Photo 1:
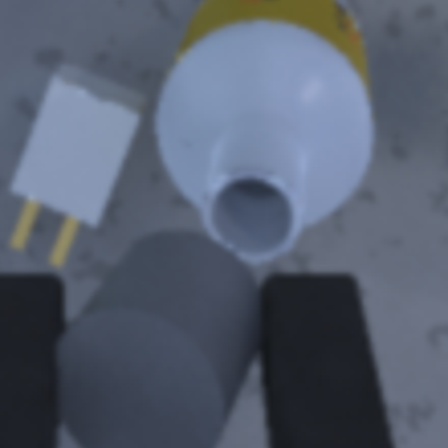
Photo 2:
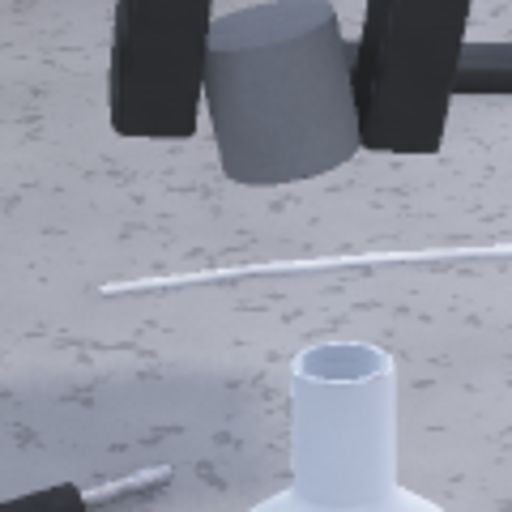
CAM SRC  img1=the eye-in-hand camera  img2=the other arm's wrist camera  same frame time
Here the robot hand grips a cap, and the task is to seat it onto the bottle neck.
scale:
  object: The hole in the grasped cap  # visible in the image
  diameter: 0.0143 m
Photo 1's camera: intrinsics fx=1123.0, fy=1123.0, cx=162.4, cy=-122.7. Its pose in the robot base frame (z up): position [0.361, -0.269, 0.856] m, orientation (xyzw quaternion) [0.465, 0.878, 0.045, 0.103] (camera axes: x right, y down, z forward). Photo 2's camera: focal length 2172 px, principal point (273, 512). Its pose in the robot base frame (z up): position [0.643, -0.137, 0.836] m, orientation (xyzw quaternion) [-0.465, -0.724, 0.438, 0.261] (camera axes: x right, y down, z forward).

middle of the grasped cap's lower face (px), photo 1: (188, 304)
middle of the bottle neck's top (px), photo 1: (251, 216)
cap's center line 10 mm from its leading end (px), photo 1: (157, 356)
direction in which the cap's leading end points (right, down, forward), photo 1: [0.32, -0.15, 0.94]
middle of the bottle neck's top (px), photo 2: (342, 362)
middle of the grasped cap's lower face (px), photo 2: (293, 157)
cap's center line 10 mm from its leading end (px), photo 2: (275, 77)
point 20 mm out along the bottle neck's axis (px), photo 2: (339, 209)
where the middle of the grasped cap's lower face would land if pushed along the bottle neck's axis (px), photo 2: (298, 356)
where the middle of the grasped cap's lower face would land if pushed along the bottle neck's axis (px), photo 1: (212, 193)

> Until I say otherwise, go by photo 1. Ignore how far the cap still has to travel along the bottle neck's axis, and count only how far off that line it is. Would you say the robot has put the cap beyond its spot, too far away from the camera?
No

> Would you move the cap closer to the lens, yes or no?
No

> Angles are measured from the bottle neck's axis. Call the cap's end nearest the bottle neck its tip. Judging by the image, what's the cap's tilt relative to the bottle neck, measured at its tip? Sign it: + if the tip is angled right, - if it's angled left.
10°

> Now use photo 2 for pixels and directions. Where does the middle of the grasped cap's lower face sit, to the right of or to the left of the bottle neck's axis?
left

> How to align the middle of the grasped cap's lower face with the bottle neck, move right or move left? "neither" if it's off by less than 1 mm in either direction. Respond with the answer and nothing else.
right

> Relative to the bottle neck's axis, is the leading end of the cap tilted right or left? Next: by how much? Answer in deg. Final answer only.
10° right

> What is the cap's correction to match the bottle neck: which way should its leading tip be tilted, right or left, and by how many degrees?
Left, 10 degrees
